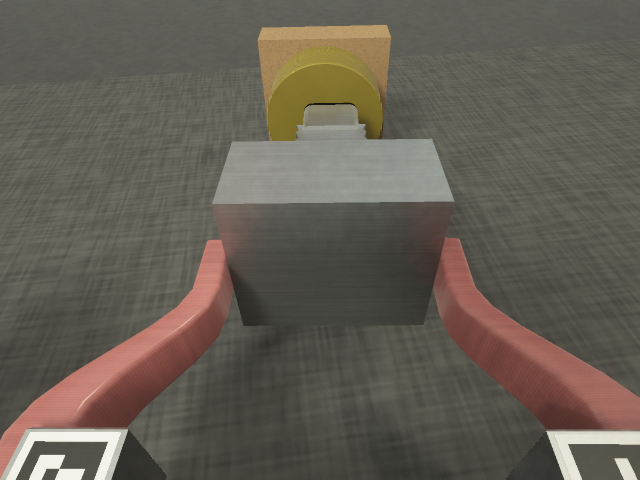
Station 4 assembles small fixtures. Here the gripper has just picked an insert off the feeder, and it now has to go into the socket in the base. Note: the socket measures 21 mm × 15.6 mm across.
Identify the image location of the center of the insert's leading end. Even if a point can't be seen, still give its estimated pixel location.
[330, 122]
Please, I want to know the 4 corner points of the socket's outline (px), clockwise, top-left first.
[304, 104], [356, 103], [354, 138], [306, 138]
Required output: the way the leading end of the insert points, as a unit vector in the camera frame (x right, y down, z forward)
[0.01, -0.69, 0.73]
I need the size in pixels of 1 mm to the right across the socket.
2.4
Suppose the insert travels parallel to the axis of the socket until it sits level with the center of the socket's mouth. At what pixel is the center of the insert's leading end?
[330, 109]
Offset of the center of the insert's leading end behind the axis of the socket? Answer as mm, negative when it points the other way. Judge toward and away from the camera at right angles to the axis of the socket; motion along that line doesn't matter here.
-5.6
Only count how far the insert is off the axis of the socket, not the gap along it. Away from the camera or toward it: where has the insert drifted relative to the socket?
Toward it
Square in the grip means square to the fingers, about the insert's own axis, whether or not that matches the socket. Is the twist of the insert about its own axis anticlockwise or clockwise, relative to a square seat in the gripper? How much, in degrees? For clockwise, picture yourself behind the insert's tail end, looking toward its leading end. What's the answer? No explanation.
0 degrees
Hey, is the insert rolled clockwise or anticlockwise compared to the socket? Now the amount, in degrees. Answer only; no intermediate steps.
0 degrees
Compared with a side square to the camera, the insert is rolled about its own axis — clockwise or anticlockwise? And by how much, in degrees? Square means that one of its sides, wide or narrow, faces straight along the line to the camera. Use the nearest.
0 degrees
